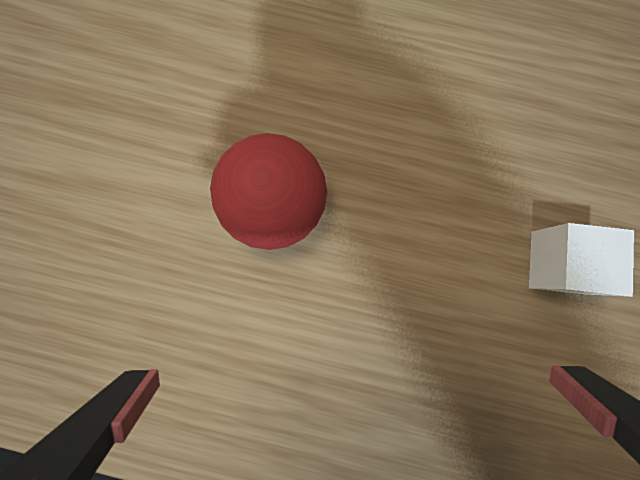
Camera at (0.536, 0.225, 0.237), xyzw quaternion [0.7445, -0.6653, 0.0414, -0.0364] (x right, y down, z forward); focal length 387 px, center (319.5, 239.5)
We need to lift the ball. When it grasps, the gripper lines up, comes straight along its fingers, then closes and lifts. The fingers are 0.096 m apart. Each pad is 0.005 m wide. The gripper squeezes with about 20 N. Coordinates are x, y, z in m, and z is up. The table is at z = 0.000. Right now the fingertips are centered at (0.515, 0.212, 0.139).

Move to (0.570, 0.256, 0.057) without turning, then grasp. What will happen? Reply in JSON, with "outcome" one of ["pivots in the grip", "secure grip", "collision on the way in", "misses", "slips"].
{"outcome": "slips"}

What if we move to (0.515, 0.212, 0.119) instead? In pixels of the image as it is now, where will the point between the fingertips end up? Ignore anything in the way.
(348, 359)

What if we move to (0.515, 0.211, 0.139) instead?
(360, 375)
